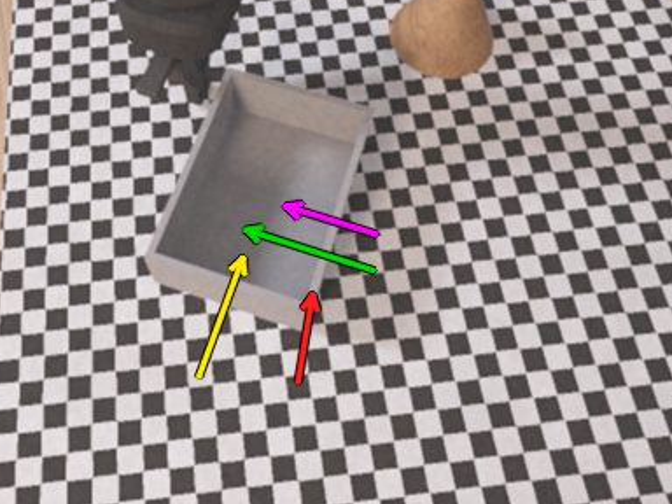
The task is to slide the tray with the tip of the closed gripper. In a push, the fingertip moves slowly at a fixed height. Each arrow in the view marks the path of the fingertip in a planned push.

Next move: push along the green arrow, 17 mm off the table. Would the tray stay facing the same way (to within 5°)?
No.
